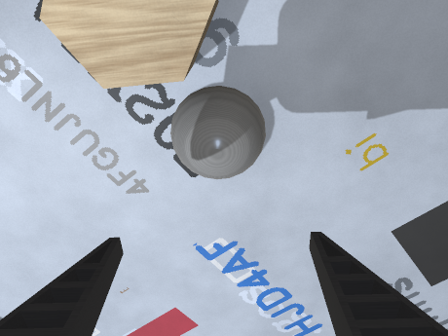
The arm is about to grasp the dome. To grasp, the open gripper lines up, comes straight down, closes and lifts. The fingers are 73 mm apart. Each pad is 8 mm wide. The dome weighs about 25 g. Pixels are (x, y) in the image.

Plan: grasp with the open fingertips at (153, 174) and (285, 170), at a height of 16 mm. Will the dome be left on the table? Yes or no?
Yes
